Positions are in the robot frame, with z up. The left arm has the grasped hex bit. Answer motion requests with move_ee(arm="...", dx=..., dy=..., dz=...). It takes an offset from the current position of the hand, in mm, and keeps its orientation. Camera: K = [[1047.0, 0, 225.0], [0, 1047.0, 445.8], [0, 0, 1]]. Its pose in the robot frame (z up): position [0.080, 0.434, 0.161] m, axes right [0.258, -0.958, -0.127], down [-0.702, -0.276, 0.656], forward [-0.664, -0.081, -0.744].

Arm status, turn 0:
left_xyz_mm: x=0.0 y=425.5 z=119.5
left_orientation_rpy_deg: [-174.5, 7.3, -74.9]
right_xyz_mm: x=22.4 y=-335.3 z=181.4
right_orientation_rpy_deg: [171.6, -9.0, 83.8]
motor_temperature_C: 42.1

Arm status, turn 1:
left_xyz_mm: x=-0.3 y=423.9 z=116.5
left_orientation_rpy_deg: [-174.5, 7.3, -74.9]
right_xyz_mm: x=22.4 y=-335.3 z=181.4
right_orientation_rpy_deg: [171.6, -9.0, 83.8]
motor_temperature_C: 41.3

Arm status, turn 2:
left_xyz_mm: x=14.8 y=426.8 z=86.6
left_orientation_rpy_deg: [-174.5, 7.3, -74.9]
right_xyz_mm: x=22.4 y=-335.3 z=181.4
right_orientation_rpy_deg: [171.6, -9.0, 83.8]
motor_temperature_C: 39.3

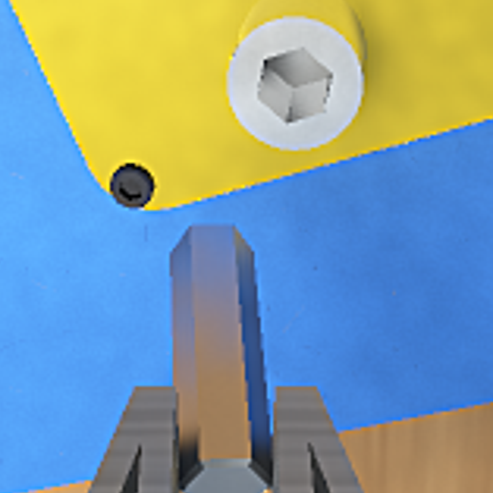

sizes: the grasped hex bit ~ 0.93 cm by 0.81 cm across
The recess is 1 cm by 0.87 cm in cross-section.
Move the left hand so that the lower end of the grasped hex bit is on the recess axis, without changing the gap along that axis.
move_ee(arm="left", dx=9.3, dy=-4.6, dz=0.0)
